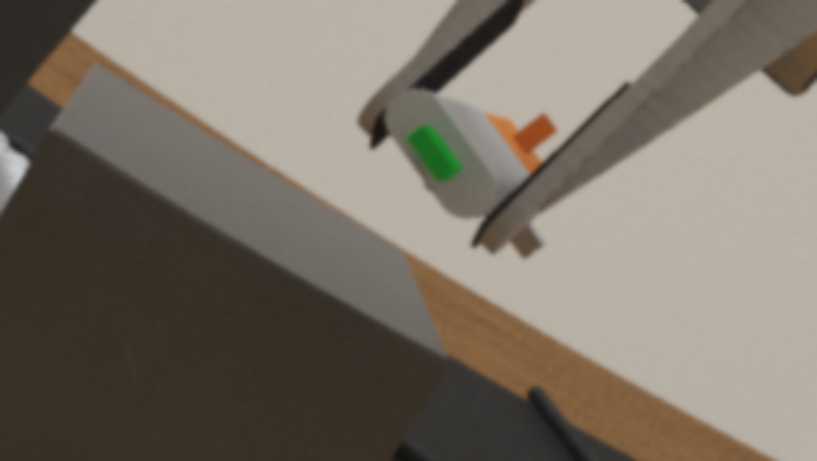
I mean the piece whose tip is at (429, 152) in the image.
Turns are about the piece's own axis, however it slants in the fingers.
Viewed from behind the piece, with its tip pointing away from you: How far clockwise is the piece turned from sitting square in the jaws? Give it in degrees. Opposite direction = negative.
-10

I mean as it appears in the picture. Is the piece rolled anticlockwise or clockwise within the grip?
clockwise

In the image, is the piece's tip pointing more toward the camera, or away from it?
toward
